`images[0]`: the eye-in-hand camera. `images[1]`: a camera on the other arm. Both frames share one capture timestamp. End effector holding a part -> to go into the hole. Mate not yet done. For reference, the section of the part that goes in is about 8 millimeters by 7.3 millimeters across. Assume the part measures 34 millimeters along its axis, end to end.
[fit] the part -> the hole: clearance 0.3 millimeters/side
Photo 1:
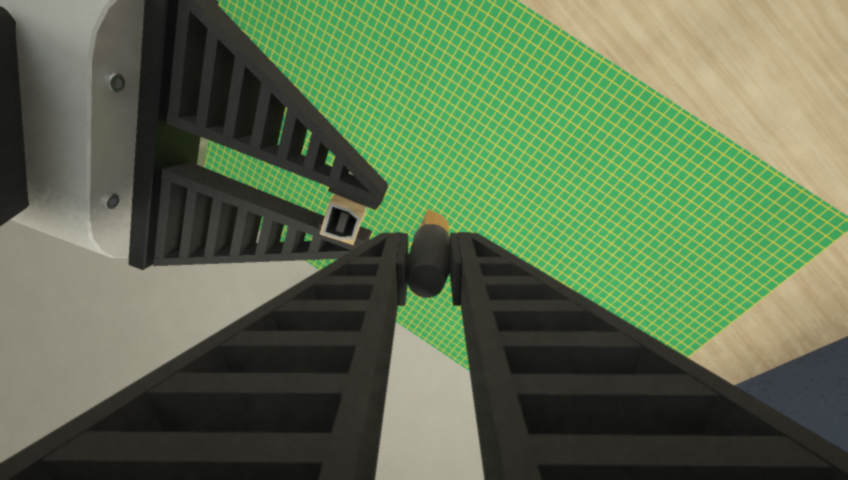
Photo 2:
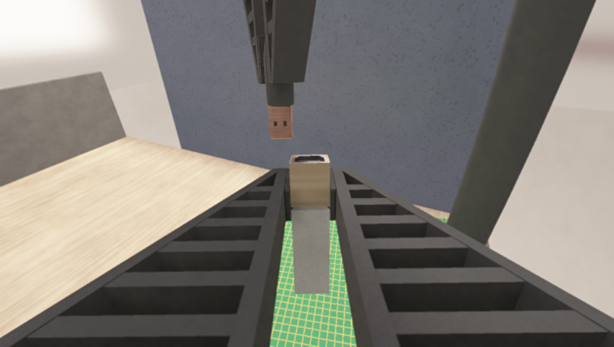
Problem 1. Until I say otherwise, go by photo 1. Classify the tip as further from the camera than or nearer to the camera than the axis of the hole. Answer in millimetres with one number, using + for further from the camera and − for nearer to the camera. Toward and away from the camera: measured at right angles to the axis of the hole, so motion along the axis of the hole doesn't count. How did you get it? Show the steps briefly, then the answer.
Photo 1: tip at [433, 225], hole at [341, 223]
Photo 2: tip at [282, 136], hole at [309, 158]
Let g be the gap along the axis, d the offset away from photo 1's camera, and s the offset to the right in photo 1
s ≈ 26.8 mm
In photo 1 it looks -11.2 mm out along the axis: 0.41 g + 0.87 d - 0.26 s = -11.2
In photo 2 it looks 8.6 mm out along the axis: 0.97 g + 0.03 d + 0.22 s = 8.6
Solving: g = 3.0 mm, d = -6.3 mm
=> -6.3
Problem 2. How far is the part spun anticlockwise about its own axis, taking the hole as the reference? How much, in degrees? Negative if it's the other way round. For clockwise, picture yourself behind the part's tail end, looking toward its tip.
-3
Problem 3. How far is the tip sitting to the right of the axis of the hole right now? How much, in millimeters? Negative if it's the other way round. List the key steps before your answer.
Tip at [433, 225], hole at [341, 223]
Gap along the axis ≈ 3.0 mm
Pushed straight in, it lands at [433, 221]
Its miss has a component of 89.6 px to the right
Scale that way ≈ 3.34 px/mm
Offset = 89.6 / 3.34 = 26.8 mm
=> +26.8
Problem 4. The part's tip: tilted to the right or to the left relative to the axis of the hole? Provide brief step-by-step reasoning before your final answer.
Tip at [433, 225]
30 mm back along its center line: [427, 272]
If it were straight, that would be at [439, 276]
The difference has a component of 13.0 px to the left
At about 4.53 px/mm, that's 13.0 / 4.53 = 2.9 mm
Its tail end leans asin(2.9 / 30) = 6° that way, so its tip points to the right
=> Right
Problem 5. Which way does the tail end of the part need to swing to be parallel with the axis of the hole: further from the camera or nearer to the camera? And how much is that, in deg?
1° further
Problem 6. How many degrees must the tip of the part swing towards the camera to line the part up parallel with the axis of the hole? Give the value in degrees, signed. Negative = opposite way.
+1
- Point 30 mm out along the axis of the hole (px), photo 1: [317, 272]
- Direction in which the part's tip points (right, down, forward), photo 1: [0.07, -0.38, 0.92]
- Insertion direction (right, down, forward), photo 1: [-0.02, -0.41, 0.91]
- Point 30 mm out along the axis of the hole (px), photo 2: [307, 47]
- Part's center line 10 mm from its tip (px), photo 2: [281, 110]
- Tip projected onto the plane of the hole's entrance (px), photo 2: [282, 144]
